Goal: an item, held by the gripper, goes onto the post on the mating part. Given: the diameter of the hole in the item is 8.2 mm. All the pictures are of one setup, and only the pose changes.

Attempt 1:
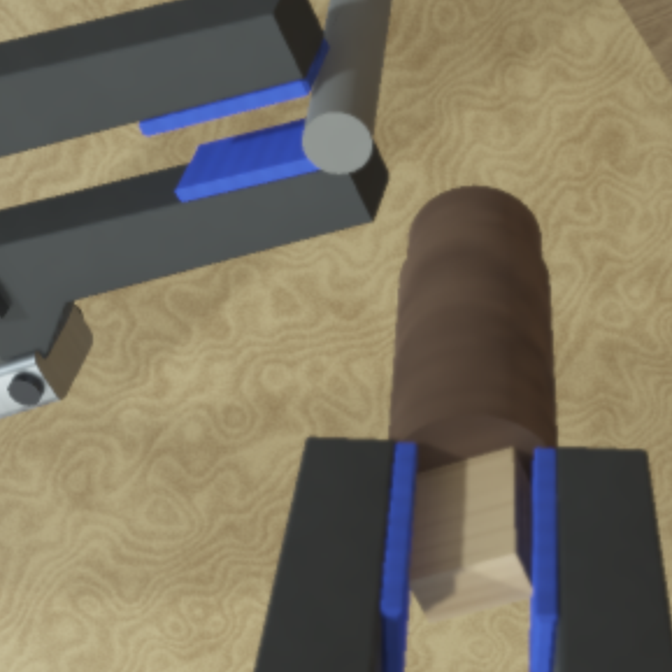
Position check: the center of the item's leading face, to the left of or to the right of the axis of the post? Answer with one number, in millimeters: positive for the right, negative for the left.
+16.1
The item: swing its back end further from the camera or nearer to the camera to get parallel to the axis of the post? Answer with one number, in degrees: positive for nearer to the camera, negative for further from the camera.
-0.2
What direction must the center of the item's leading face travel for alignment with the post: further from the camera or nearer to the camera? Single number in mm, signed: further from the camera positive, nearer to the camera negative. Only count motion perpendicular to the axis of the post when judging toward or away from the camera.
-9.2
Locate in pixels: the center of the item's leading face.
(474, 241)
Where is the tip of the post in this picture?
(337, 143)

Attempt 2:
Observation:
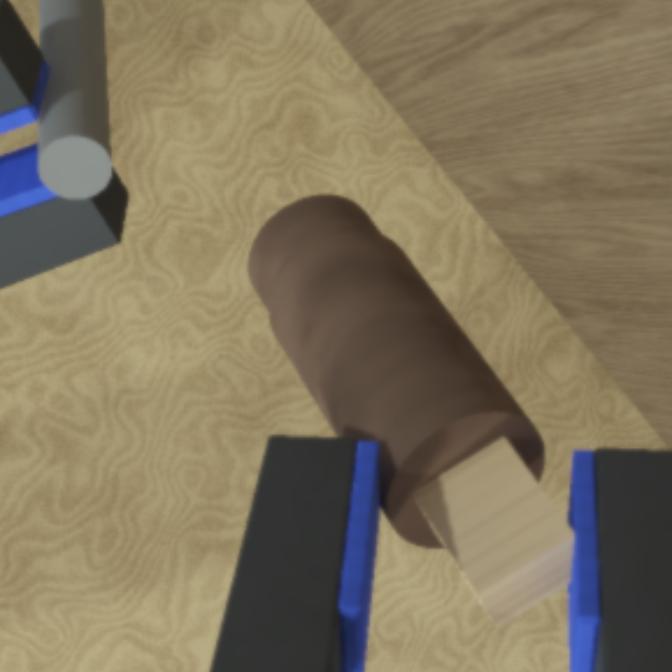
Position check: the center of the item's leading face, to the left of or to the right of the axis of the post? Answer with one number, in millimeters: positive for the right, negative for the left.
+23.7
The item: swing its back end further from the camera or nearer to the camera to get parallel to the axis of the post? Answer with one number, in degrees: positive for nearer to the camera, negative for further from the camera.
+0.9
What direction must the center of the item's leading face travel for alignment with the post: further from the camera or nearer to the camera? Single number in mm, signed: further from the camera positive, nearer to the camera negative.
-12.1
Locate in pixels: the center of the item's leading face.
(311, 252)
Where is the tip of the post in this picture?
(75, 168)

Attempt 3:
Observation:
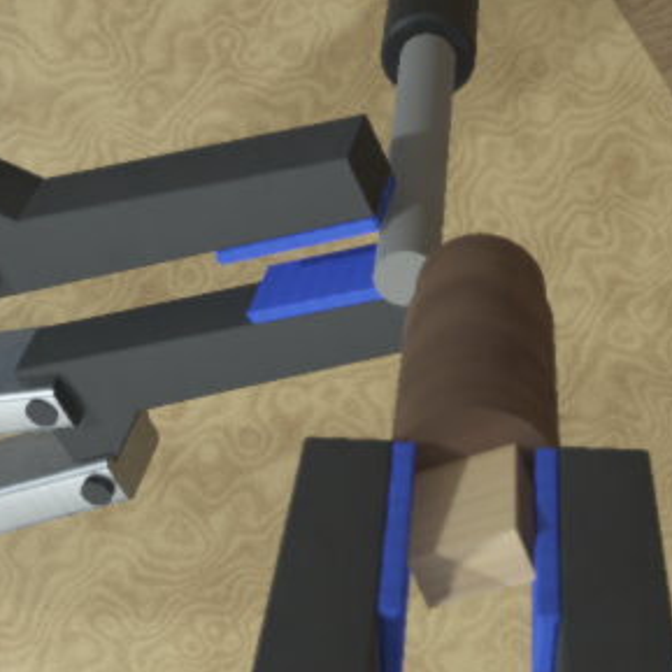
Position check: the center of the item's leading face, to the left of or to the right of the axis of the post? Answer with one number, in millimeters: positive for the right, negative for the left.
+8.5
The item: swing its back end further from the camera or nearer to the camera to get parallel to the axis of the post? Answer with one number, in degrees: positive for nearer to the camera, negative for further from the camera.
-9.4
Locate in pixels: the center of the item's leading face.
(480, 292)
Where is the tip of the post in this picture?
(406, 279)

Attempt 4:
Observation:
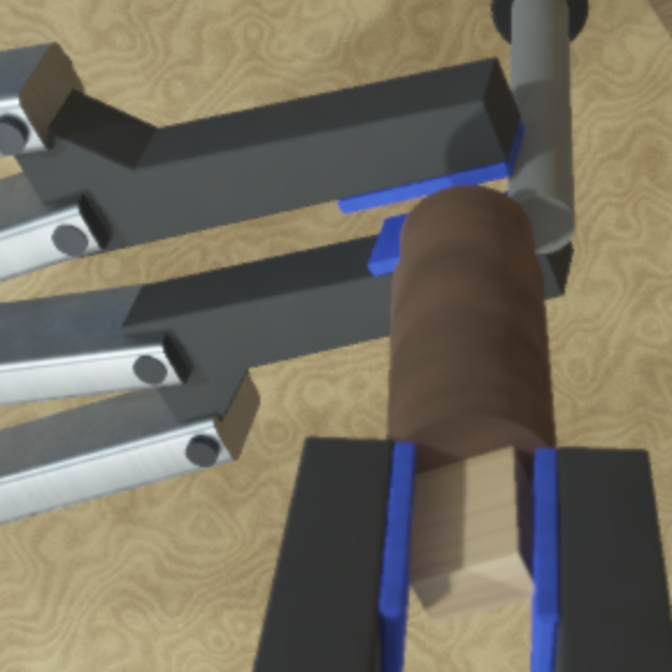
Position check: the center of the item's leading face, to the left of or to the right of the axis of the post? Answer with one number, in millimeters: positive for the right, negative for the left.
-8.2
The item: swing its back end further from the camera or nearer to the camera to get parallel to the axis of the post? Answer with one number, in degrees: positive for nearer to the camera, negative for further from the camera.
+0.1
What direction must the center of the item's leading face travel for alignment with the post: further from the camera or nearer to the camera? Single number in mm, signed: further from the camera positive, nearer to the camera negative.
-0.7
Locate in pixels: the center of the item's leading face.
(466, 240)
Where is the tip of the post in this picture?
(541, 225)

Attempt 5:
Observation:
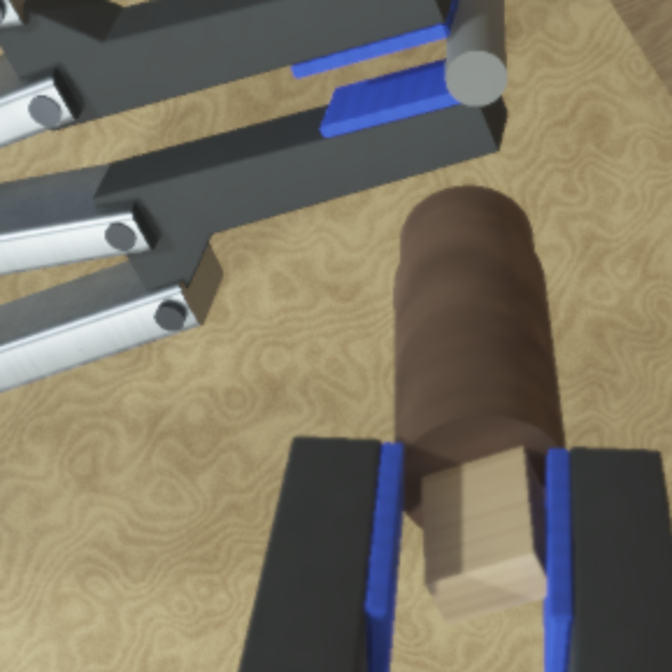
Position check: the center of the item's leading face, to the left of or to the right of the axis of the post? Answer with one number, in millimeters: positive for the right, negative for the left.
-1.3
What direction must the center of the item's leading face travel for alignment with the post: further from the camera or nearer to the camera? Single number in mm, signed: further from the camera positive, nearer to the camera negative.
-3.7
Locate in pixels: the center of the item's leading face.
(466, 241)
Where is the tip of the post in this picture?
(476, 78)

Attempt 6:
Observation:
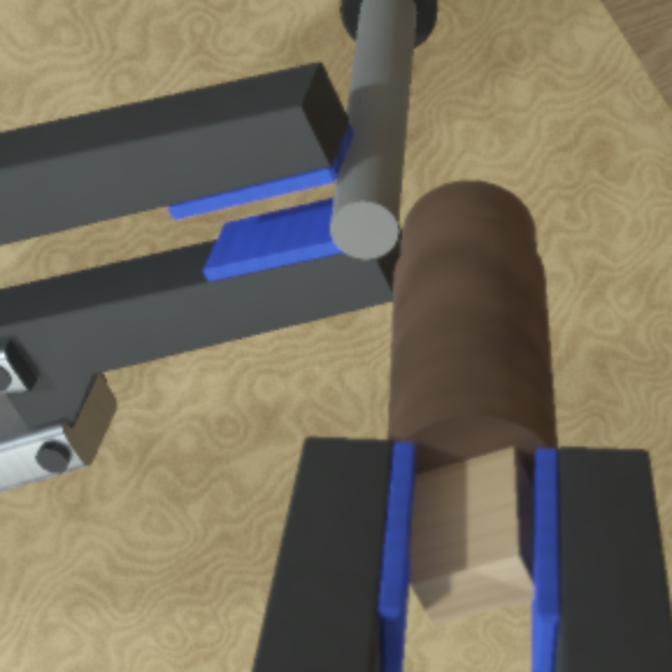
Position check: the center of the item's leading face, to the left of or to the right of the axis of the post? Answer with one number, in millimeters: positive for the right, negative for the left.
+11.6
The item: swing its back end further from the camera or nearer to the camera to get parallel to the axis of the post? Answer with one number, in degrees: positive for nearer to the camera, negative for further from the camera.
+0.6
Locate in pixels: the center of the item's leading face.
(468, 235)
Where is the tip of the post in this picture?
(364, 230)

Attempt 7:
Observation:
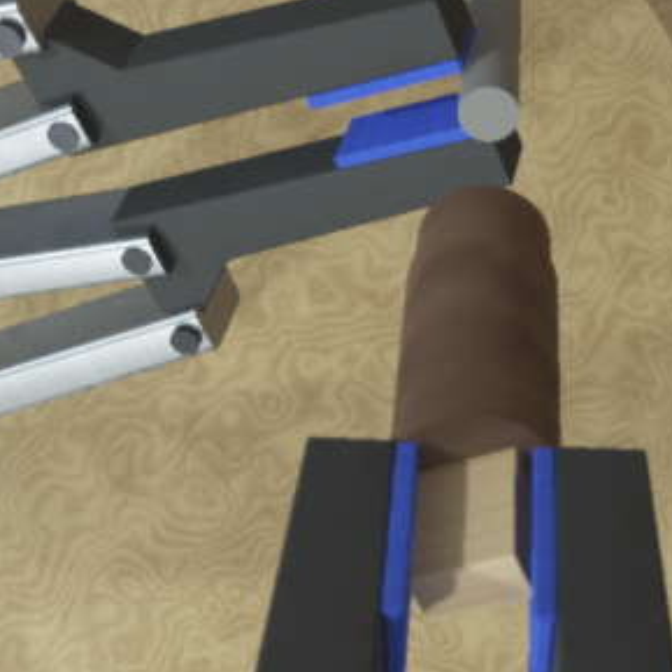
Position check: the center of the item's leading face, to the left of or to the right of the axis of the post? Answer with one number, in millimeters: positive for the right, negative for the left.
0.0
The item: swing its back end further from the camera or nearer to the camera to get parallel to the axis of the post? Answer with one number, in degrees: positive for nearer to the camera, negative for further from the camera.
0.0
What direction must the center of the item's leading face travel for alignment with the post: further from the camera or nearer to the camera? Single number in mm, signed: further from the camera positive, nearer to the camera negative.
0.0
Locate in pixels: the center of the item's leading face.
(483, 241)
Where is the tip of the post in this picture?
(488, 114)

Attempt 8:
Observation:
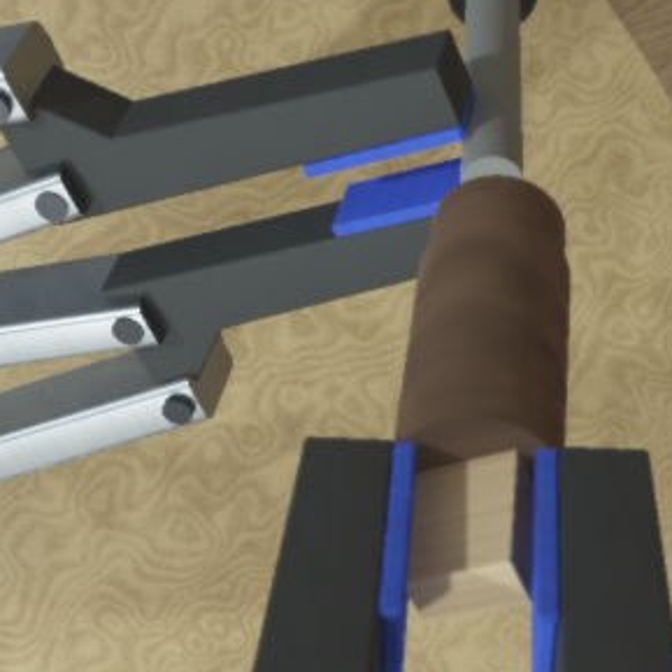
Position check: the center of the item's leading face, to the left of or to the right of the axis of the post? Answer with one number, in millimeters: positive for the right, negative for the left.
+0.7
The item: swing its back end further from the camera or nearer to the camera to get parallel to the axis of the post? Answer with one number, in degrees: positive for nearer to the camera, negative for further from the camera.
+2.7
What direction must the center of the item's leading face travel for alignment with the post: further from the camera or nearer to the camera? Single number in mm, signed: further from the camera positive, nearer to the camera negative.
+4.6
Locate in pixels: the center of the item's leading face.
(498, 230)
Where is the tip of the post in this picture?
(492, 184)
